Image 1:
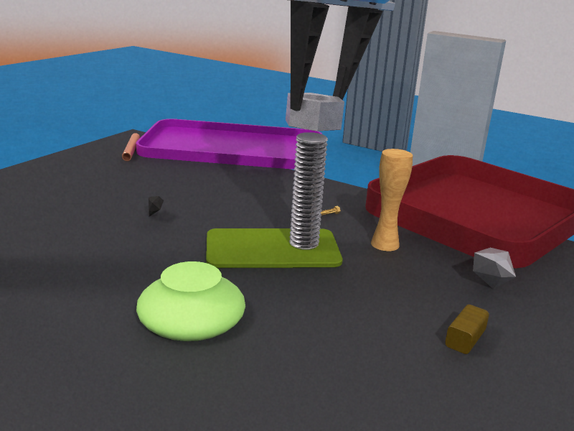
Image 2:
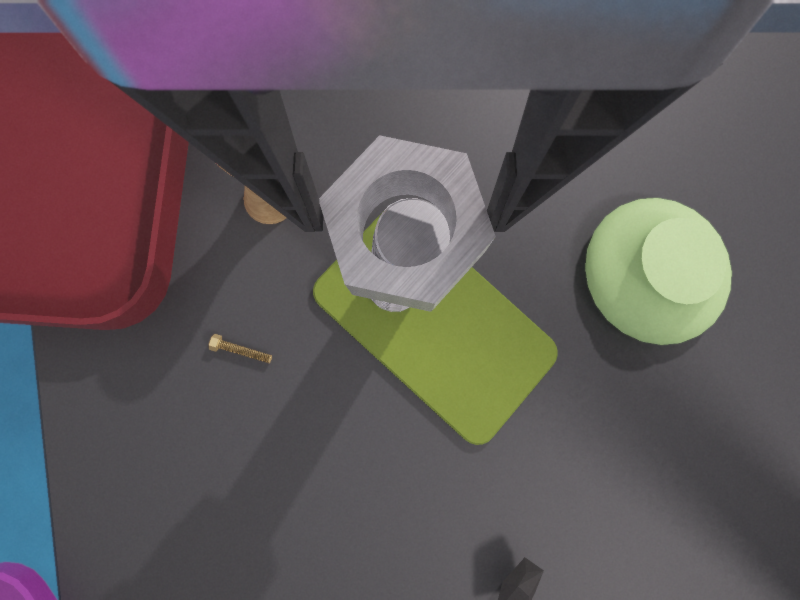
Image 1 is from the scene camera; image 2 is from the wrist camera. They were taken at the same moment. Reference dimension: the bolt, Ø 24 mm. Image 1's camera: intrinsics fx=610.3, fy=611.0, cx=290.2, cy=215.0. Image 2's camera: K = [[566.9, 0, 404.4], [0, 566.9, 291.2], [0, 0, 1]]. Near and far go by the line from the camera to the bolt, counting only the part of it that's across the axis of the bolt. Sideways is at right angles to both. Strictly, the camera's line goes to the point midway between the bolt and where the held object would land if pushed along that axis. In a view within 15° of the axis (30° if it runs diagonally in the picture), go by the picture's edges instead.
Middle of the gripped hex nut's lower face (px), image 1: (312, 125)
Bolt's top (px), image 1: (312, 136)
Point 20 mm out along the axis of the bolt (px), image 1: (314, 110)
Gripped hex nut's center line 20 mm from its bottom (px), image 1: (315, 97)
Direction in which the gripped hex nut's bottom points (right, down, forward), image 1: [-0.09, 0.94, 0.33]
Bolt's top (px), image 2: (414, 235)
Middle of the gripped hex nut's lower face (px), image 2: (406, 236)
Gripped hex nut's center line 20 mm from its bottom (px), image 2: (406, 218)
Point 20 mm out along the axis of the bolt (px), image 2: (422, 215)
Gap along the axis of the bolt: 7.7 mm
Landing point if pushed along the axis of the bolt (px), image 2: (404, 243)
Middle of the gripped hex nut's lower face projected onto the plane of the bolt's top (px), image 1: (311, 135)
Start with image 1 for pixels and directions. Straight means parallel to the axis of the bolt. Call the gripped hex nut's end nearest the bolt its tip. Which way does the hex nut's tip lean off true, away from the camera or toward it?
Toward
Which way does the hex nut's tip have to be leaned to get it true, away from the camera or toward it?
Away
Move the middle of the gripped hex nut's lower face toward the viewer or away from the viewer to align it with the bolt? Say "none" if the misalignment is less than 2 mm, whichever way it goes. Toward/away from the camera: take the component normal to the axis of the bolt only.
Toward
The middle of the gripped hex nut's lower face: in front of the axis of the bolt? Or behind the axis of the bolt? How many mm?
Behind, 3.9 mm
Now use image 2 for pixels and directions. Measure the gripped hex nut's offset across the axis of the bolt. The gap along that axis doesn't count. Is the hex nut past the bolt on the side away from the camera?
No
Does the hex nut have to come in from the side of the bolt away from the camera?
No
